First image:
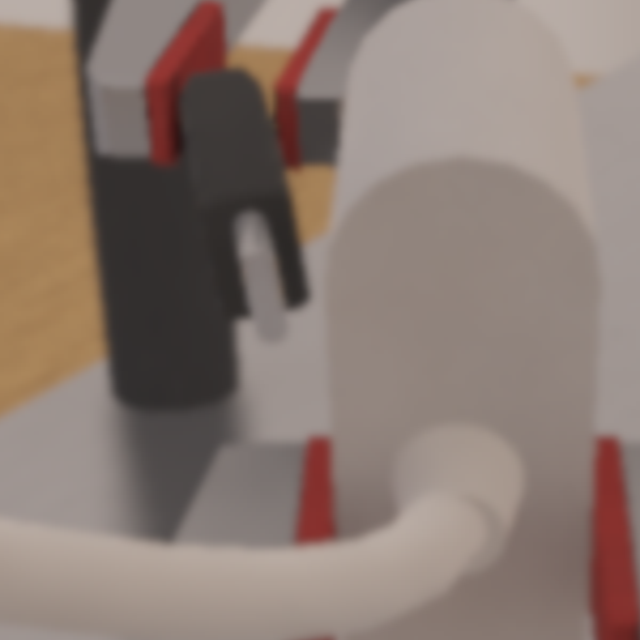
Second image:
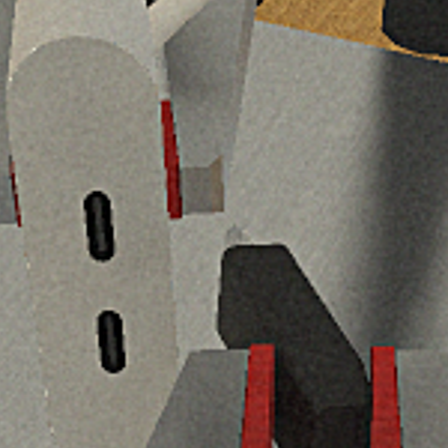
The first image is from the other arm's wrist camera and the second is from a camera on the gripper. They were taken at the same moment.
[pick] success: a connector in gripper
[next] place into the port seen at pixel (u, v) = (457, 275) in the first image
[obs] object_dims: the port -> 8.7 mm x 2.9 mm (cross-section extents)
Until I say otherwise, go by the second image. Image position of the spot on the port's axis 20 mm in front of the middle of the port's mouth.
(102, 319)
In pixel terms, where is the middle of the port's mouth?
(99, 227)
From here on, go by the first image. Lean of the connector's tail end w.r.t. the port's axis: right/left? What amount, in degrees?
10 degrees left
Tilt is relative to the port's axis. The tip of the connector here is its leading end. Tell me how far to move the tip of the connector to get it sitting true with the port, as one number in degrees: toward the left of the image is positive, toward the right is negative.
10°
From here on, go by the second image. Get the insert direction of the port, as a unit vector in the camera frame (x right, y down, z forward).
[-0.15, -0.61, 0.78]
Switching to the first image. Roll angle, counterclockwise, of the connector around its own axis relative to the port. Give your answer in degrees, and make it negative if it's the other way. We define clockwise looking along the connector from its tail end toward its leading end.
-7
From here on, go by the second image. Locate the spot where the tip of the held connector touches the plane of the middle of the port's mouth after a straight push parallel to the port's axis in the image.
(231, 246)
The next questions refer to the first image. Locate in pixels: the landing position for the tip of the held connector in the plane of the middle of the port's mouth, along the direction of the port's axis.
(262, 316)
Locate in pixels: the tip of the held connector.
(265, 298)
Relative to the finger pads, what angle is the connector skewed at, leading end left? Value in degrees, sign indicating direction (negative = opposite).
-19
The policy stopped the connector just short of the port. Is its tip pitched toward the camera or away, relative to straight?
Its tip is pitched toward the camera.
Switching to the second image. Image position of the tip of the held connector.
(233, 258)
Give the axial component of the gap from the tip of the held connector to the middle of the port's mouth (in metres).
0.003
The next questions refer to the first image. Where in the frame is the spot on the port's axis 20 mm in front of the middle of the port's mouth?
(457, 164)
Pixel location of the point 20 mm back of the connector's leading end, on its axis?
(241, 190)
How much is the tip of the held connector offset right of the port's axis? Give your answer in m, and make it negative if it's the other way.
-0.014
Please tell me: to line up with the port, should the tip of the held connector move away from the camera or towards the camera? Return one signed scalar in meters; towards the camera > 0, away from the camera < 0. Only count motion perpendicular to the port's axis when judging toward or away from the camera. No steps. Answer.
0.005
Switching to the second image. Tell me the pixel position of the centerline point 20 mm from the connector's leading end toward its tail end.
(286, 349)
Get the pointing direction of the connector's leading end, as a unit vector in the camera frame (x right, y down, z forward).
[-0.33, -0.59, 0.74]
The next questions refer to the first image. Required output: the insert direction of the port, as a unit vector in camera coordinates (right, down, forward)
[0.01, 0.58, -0.82]
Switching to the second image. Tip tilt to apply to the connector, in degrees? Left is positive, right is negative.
-10°
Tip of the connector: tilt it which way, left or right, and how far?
10° to the right
